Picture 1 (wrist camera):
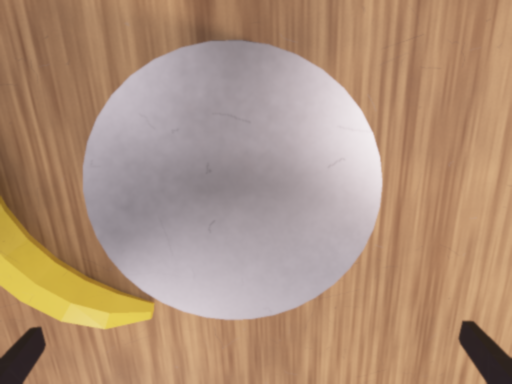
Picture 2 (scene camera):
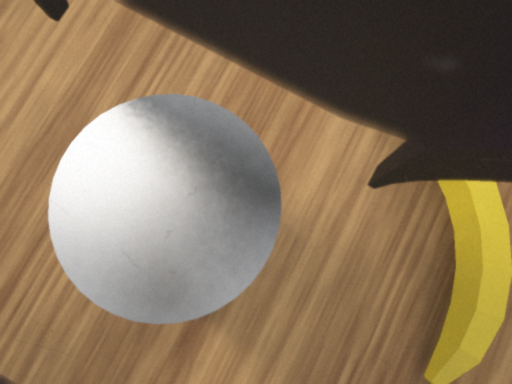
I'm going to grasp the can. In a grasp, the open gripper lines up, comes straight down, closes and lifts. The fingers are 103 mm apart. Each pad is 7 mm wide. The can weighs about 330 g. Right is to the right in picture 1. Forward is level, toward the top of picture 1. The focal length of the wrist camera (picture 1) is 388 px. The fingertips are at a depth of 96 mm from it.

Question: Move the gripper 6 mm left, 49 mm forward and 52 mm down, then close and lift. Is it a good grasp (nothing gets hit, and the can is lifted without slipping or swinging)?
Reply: Yes.

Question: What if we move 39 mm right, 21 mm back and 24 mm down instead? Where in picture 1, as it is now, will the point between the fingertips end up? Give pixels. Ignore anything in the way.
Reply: (372, 333)

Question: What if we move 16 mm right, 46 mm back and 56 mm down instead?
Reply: (290, 327)

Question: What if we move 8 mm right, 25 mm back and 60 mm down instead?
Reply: (270, 279)
